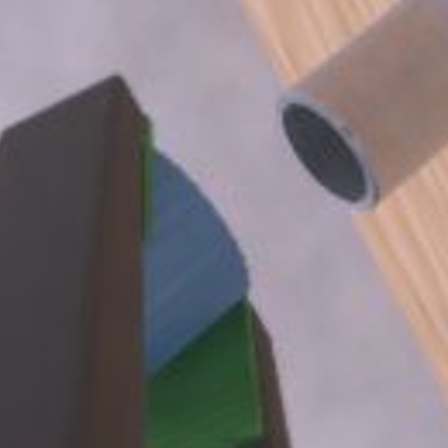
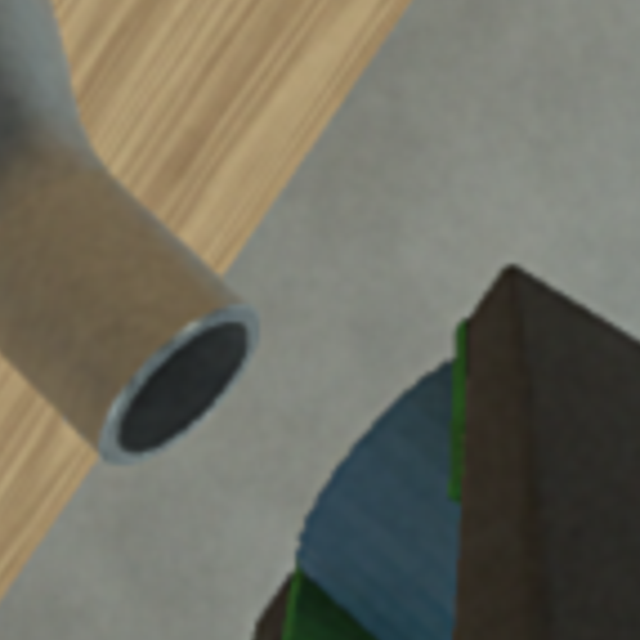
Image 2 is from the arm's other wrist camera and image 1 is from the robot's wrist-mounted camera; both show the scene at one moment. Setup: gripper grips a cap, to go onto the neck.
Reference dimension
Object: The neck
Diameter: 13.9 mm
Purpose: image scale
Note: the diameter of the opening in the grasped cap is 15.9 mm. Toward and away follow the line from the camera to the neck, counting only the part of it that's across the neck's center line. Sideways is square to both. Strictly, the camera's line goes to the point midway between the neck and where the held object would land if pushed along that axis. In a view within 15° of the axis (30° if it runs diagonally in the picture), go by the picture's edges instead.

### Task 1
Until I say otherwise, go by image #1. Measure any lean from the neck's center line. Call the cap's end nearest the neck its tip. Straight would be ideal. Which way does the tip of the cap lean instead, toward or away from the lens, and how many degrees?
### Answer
Toward the lens, 2°
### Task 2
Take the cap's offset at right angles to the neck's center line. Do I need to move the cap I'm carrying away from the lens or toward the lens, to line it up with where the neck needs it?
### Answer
I need to move it toward the lens.
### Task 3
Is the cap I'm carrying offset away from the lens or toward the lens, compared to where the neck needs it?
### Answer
It's offset away from the lens.
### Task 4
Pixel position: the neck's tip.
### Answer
(323,153)
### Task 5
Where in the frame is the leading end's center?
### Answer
(183,216)
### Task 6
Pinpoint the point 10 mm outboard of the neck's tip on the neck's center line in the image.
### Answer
(246,216)
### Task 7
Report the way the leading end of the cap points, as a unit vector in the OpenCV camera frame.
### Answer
[0.74, -0.55, 0.40]
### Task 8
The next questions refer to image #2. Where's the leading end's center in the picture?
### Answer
(396,460)
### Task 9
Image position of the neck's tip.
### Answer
(184,388)
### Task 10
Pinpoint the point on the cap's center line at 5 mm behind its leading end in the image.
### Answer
(448,506)
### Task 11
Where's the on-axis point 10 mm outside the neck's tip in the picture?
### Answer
(286,487)
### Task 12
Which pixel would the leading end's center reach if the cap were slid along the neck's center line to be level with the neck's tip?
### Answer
(288,359)
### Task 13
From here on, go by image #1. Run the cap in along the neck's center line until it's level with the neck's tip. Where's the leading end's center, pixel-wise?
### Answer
(264,151)
